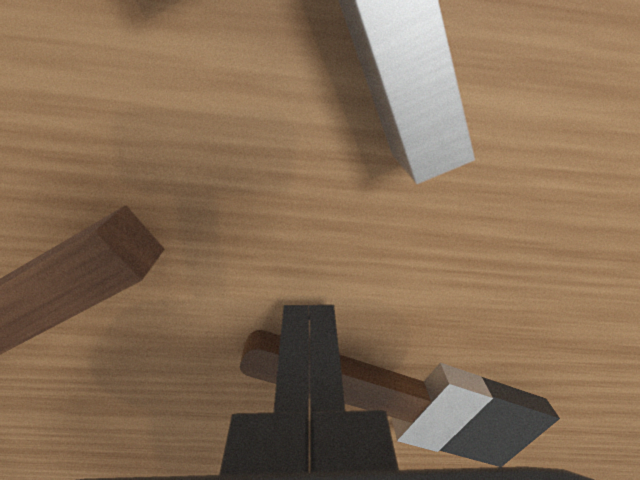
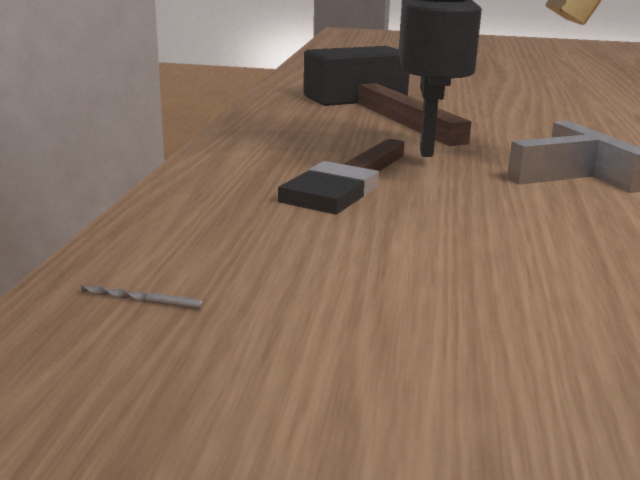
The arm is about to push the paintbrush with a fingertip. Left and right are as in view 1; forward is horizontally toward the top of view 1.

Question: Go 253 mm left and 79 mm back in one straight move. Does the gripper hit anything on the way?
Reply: Yes.
